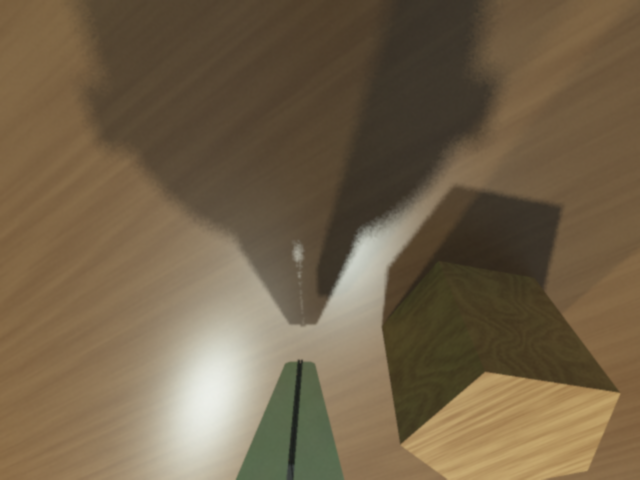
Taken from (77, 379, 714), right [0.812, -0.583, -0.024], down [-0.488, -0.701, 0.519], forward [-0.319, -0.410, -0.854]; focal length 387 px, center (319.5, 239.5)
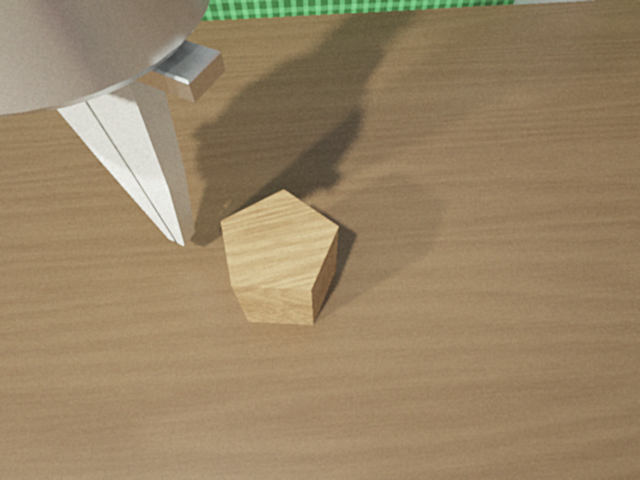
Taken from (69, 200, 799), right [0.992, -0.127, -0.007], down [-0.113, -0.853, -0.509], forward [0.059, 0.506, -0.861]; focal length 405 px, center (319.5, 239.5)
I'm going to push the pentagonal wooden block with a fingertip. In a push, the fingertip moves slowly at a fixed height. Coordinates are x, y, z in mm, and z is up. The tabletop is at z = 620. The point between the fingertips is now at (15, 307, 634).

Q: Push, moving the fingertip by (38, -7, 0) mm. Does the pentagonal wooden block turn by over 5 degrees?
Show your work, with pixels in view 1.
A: The push goes from (301, 369) to (424, 331).
In view 1, it goes mostly right.
The center of mass is at (481, 370). Projected to the push's height, it's at (474, 354).
The push's line passes above the center of mass.
Pushing right, above the center of mass, turns it clockwise.
Answer: Yes
